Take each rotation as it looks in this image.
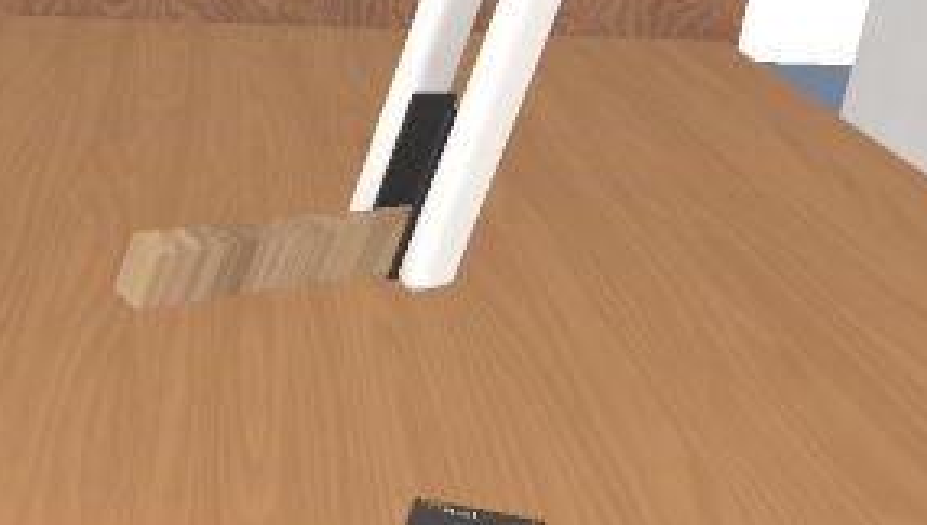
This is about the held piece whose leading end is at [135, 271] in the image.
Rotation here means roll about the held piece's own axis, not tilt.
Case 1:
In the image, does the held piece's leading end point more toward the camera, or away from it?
toward
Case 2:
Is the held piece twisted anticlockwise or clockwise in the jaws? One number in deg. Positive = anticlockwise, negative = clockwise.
-7
